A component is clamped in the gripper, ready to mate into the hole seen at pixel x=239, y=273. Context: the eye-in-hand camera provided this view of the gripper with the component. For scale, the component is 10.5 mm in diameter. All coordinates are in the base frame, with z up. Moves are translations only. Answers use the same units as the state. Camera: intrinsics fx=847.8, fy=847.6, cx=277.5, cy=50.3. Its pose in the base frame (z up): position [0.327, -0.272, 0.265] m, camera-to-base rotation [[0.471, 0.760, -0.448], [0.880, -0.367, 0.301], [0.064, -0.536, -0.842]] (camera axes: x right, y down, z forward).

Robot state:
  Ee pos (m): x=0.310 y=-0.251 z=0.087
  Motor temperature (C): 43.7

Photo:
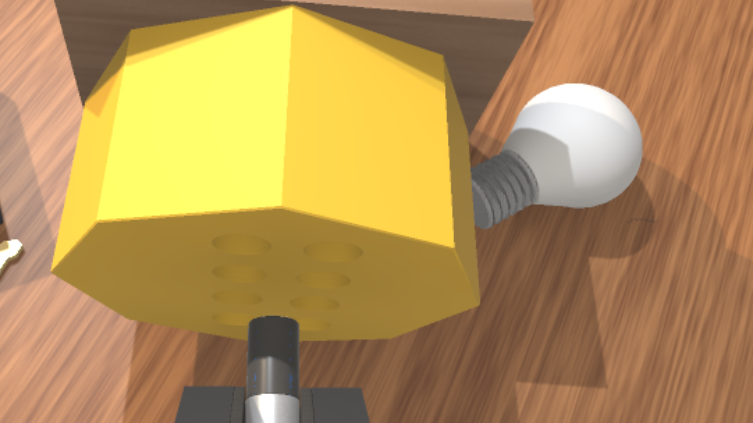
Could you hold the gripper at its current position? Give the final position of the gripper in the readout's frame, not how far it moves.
x=0.310 y=-0.251 z=0.087
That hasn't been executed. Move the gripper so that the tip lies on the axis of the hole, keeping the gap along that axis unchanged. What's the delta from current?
x=-0.004 y=-0.007 z=0.003
